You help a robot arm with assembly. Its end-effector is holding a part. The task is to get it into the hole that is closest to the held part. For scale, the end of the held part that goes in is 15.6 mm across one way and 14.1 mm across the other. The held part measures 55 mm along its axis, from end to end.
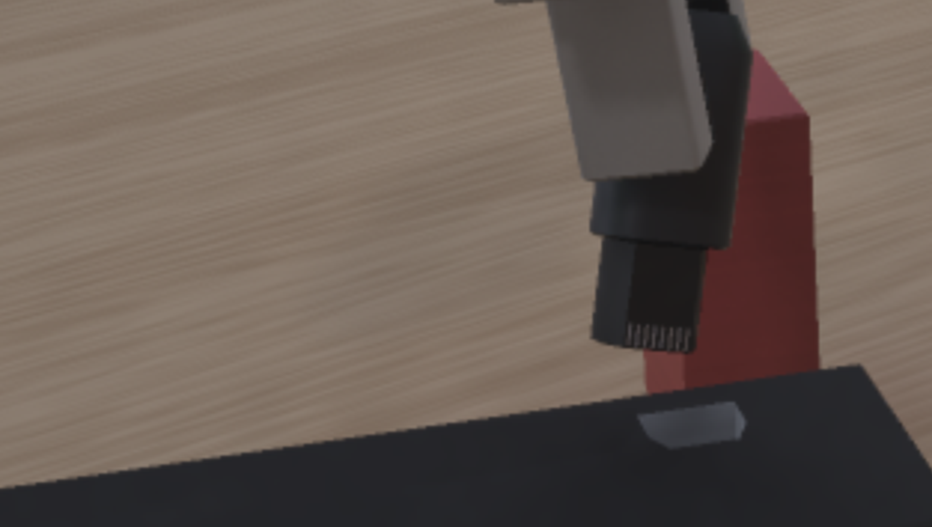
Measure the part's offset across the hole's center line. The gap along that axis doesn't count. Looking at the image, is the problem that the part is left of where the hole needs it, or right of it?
It's left of it.

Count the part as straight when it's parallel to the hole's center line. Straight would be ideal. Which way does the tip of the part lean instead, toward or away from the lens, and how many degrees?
Toward the lens, 19°

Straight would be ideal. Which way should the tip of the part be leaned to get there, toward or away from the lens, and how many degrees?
Away from the lens, 19°

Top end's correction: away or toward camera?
toward

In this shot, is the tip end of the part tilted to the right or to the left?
It's tilted to the left.

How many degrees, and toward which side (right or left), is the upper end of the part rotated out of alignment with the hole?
10° to the right

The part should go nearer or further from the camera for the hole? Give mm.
Nearer, 4.9 mm.
